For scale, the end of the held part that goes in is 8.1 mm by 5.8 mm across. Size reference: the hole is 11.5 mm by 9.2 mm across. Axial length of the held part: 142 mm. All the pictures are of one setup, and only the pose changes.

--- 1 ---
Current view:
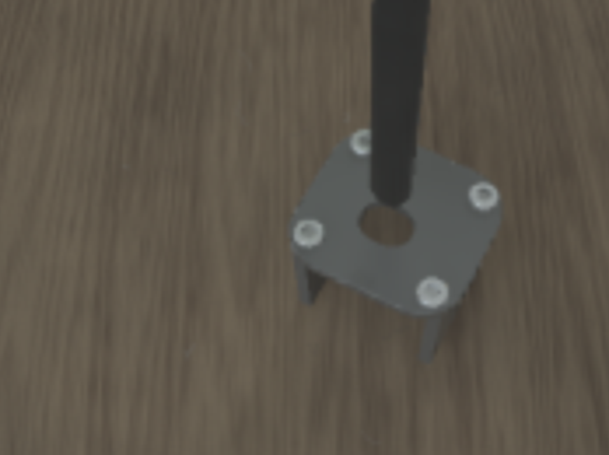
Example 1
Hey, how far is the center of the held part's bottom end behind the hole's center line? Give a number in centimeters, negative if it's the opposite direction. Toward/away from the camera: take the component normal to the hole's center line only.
0.02
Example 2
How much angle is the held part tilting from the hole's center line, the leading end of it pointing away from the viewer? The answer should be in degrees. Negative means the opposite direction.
0
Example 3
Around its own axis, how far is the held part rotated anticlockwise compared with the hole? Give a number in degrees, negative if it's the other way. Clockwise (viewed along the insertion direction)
0
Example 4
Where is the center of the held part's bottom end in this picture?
(390, 198)

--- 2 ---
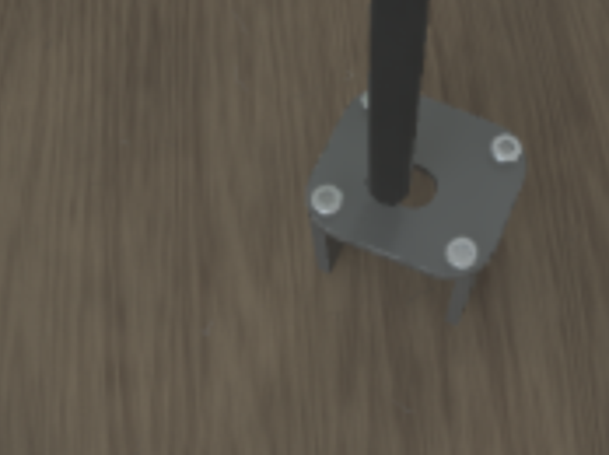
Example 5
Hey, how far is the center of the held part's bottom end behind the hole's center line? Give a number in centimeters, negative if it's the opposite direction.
-0.31
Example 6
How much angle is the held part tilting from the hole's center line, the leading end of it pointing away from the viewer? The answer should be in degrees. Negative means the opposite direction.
-3
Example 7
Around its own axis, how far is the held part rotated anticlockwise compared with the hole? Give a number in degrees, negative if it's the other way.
8
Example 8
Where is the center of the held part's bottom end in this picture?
(387, 197)

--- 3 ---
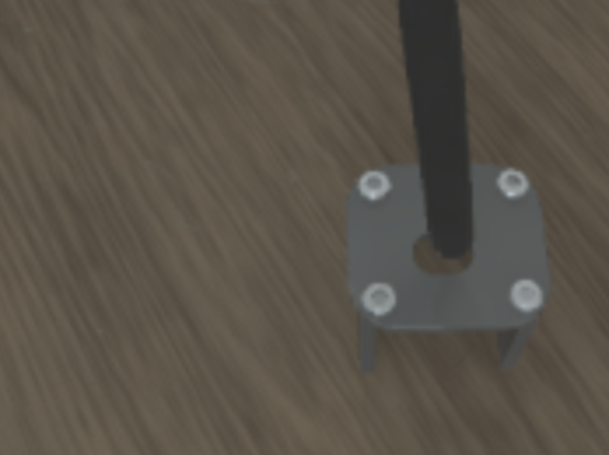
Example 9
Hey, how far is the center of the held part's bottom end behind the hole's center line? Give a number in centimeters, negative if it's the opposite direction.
-0.13
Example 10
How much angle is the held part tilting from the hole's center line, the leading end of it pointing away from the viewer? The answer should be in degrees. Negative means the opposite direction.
-5
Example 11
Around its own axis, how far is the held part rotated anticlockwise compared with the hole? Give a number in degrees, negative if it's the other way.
0
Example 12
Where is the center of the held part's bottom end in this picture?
(452, 250)

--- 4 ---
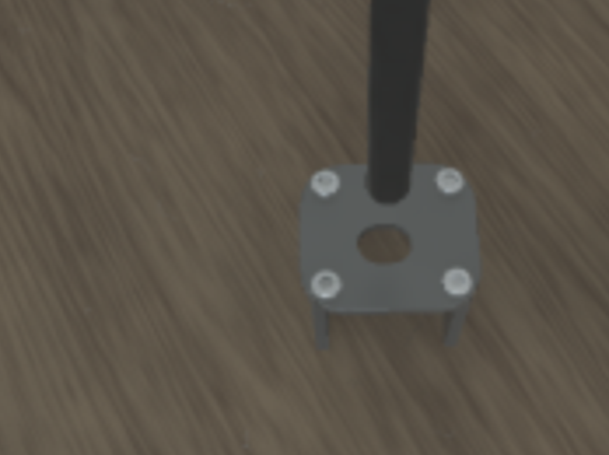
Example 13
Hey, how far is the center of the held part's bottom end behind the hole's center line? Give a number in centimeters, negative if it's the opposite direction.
0.00
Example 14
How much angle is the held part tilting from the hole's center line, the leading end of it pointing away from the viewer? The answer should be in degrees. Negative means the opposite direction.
0
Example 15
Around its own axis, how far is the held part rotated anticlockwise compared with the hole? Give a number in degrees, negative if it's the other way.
0
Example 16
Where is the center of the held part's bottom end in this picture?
(387, 197)

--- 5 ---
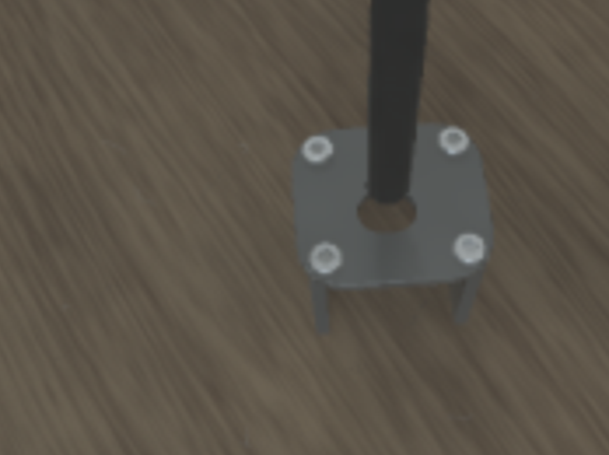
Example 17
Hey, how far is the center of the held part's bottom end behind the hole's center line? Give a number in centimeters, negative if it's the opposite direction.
0.10
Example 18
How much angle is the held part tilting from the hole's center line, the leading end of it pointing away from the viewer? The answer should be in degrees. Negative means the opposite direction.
0
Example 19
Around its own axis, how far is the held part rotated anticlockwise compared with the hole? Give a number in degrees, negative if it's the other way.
0
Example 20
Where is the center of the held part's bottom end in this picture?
(387, 197)
